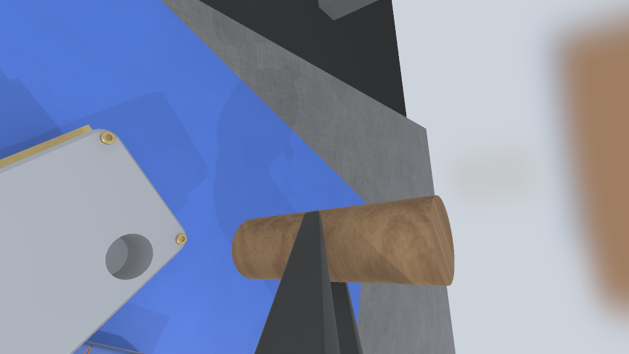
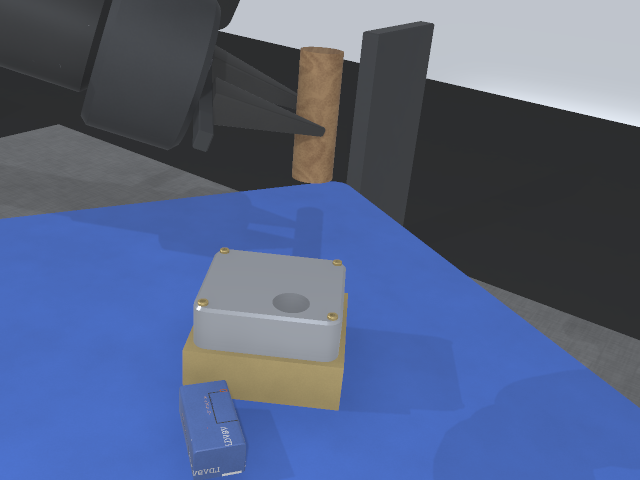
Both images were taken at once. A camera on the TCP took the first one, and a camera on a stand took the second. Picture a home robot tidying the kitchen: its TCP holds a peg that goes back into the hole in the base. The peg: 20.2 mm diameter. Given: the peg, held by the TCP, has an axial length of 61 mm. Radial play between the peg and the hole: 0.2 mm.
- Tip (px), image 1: (255,247)
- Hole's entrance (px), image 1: (130,256)
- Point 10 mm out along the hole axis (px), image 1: (142,256)
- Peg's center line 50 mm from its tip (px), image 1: (396,241)
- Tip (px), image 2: (312,176)
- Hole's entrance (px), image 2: (291,302)
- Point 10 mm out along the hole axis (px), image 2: (292,287)
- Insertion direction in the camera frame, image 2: [-0.09, 0.89, 0.45]
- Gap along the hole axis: 74.2 mm
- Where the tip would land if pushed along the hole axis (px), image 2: (301,303)
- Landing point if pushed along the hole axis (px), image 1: (140,247)
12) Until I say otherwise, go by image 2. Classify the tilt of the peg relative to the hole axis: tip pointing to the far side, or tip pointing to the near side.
Near side
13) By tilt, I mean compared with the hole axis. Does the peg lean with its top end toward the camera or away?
away
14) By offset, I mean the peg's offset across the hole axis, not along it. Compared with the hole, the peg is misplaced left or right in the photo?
Right
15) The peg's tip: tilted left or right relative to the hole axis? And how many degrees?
0°
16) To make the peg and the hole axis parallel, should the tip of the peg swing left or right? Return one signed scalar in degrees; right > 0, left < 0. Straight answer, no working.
0
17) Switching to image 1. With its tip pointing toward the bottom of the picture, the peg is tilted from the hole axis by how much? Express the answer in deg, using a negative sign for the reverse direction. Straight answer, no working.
2
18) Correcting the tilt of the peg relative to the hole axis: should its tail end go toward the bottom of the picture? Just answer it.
Yes
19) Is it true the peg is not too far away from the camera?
No
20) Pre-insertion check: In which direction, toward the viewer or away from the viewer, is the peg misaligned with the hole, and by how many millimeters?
Away from the viewer, 3.6 mm
